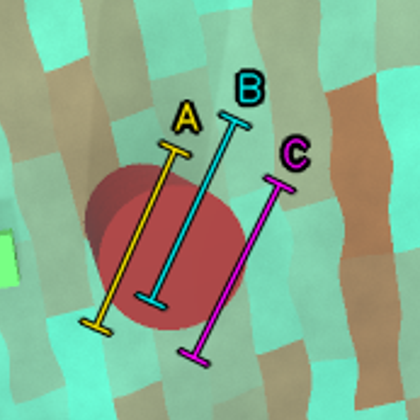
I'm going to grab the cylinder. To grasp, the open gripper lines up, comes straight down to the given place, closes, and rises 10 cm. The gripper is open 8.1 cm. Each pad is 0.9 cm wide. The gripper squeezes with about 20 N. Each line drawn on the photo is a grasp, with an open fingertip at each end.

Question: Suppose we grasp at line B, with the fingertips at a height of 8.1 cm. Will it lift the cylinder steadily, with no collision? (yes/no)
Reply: no
